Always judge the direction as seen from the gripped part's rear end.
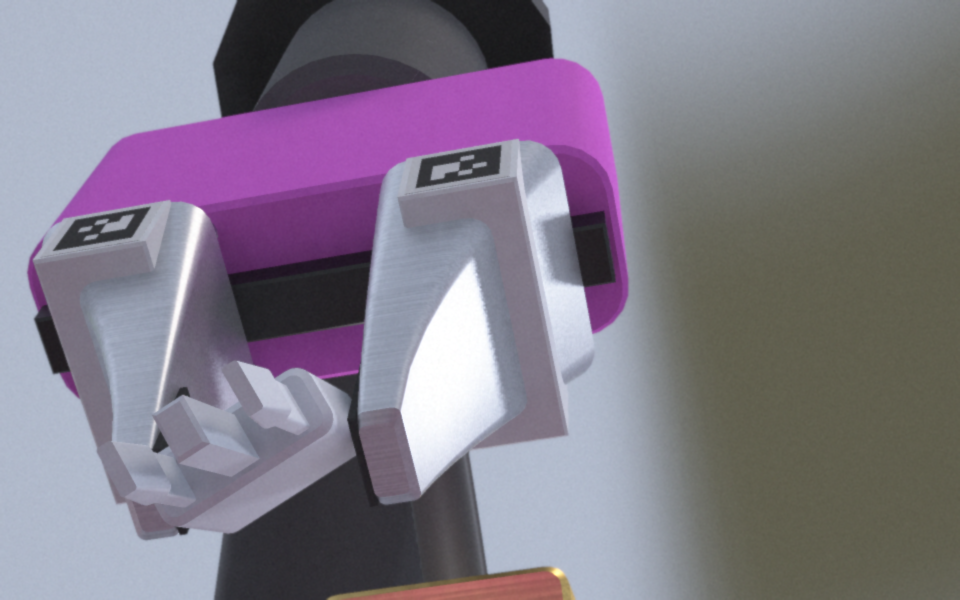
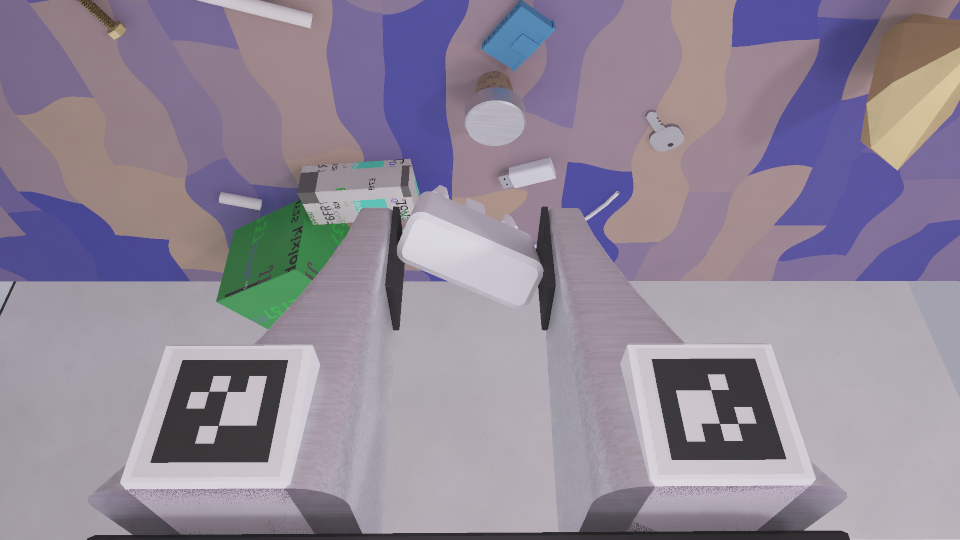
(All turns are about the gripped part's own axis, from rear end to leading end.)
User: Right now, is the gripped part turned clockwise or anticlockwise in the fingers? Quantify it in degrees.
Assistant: 24 degrees clockwise
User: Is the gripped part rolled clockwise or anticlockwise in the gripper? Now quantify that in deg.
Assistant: 24 degrees clockwise
